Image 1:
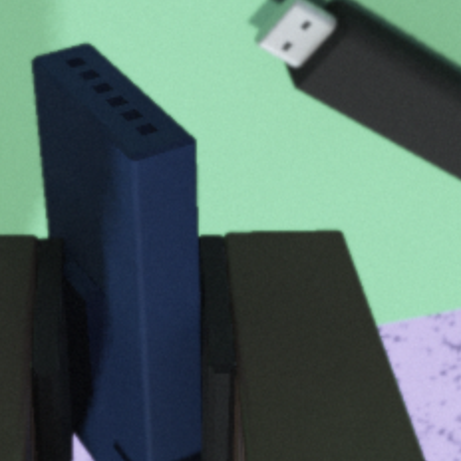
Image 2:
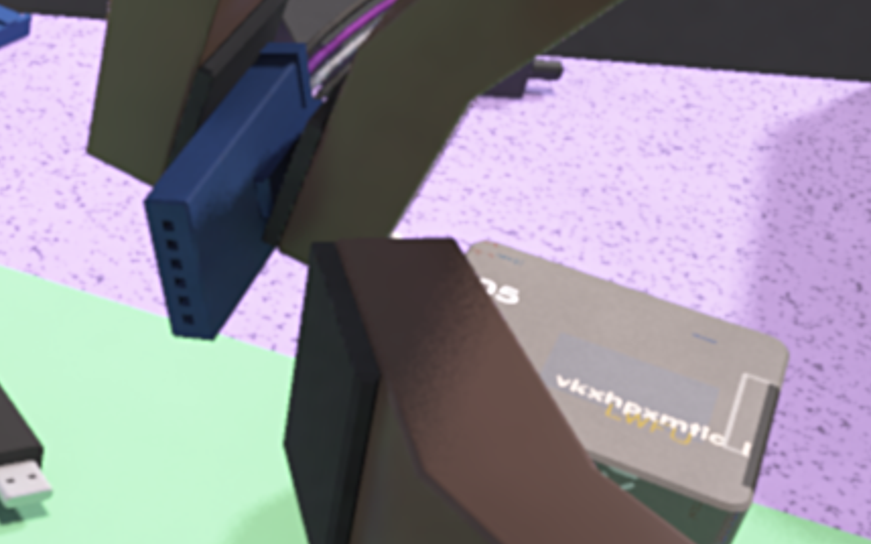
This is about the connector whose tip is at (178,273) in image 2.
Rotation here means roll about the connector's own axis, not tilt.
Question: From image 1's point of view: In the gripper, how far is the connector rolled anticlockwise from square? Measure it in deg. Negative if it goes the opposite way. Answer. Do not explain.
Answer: 26
